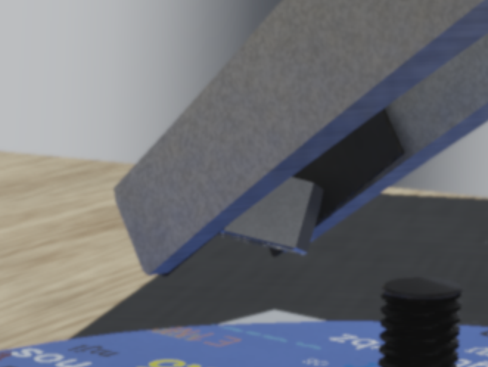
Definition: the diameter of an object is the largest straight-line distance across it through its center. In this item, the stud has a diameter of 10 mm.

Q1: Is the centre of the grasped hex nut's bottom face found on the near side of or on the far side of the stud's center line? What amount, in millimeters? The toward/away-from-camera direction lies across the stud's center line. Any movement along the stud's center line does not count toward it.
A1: Far side, 13.8 mm
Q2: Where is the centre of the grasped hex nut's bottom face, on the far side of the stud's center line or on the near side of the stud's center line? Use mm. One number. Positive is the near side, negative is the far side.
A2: -13.8
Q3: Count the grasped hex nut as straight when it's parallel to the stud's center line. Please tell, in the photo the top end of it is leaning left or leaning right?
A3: right
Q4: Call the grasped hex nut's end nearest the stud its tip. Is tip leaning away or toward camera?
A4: toward
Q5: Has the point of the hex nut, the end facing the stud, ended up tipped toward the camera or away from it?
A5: Toward the camera
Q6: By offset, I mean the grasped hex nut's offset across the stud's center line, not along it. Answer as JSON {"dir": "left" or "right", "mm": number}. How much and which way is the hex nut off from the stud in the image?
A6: {"dir": "left", "mm": 22.5}
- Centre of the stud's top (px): (422, 285)
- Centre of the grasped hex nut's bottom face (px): (238, 238)
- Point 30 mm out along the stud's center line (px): (436, 39)
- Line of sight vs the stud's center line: 77°
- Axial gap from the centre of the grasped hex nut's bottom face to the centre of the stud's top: 2.6 mm
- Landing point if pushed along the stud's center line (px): (237, 259)
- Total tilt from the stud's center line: 18°
